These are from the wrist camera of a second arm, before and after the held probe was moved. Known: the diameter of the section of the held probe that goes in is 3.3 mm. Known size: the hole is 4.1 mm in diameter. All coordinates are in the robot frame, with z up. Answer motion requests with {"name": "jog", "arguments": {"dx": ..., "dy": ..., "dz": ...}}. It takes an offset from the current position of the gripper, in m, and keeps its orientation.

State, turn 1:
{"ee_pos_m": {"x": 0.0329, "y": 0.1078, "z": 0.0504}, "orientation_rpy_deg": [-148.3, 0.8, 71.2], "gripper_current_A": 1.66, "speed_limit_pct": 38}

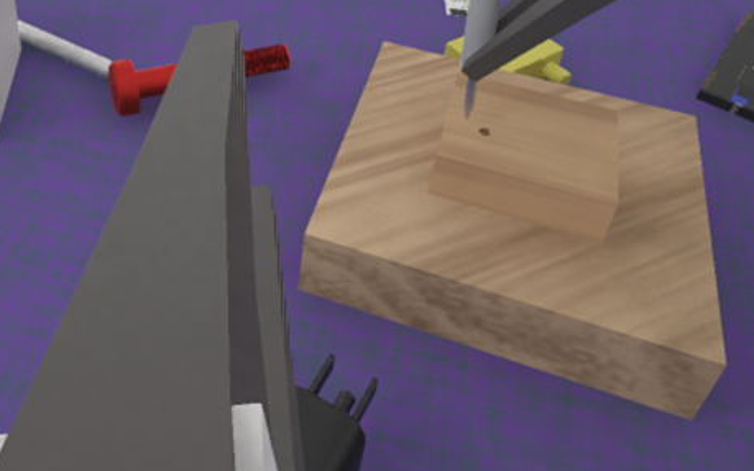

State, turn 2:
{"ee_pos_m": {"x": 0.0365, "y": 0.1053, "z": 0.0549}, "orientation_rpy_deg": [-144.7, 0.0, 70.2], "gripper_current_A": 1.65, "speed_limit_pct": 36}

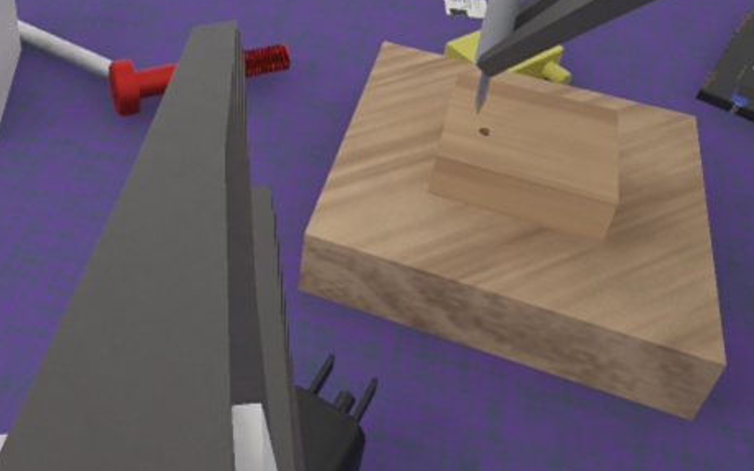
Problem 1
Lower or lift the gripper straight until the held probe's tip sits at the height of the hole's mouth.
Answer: {"name": "jog", "arguments": {"dx": 0.0000, "dy": 0.0000, "dz": -0.0064}}

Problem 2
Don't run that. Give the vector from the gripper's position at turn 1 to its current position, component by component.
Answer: {"x": 0.0036, "y": -0.0025, "z": 0.0045}

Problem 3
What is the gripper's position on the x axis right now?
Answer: 0.0365
